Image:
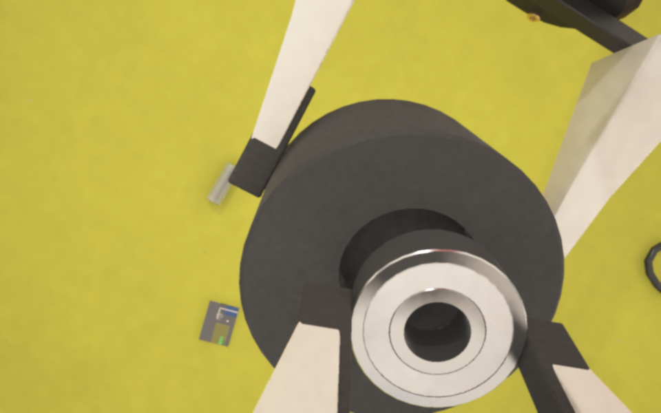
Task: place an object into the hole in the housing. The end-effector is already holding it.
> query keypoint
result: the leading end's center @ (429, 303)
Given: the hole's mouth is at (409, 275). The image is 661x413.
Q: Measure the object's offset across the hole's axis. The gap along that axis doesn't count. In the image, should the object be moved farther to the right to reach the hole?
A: No
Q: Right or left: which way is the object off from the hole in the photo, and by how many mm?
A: Right, 2 mm
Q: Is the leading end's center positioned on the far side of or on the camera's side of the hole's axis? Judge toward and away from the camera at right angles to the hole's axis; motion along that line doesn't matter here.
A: Far side
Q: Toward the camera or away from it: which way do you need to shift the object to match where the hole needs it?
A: Toward
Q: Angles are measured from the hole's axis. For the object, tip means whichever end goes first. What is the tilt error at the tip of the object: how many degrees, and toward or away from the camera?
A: 6° away from the camera
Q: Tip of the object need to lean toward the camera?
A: Yes
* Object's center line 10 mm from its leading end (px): (435, 325)
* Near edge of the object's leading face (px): (405, 233)
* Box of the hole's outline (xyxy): [338, 208, 480, 335]
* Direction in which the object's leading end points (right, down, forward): [0.07, -0.26, 0.96]
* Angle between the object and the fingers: 9 deg
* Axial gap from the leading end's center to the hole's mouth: 13 mm
